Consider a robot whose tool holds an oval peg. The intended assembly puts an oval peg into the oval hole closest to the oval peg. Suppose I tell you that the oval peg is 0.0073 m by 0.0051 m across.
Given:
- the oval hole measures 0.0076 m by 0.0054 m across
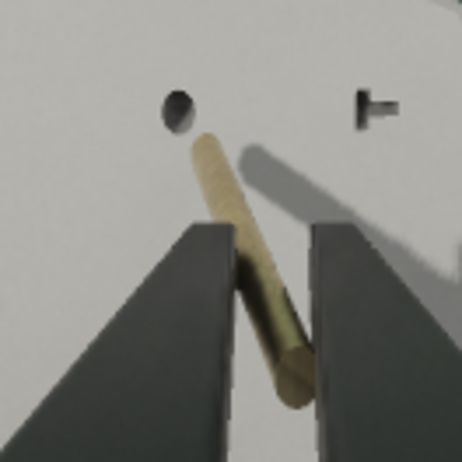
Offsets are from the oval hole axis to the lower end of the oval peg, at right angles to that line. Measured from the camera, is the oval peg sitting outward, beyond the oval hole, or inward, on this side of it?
Outward
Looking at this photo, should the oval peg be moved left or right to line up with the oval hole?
It should be moved left.
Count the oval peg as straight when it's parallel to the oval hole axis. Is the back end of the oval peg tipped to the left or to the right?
right
